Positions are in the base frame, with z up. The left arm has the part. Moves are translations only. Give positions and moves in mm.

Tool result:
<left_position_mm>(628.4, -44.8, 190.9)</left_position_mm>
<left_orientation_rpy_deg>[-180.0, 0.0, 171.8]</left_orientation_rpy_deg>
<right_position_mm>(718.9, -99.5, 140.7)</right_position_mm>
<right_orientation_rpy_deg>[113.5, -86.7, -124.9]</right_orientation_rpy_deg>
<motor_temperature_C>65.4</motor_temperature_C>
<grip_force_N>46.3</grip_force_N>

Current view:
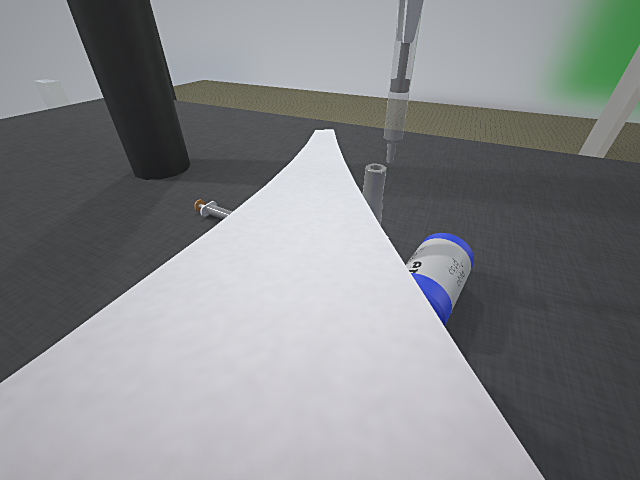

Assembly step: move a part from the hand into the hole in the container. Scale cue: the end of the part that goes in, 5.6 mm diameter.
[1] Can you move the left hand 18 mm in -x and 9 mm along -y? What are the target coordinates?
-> (610.4, -53.8, 190.9)
